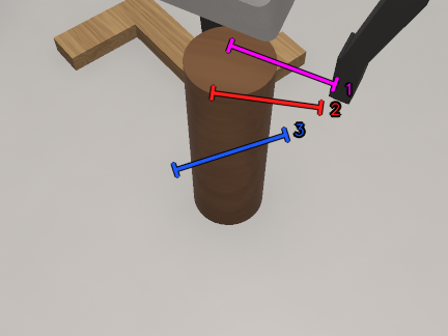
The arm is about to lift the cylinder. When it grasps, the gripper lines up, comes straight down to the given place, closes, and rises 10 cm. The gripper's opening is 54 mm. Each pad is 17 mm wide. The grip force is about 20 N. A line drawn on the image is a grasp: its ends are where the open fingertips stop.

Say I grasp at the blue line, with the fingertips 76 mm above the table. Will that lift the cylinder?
No
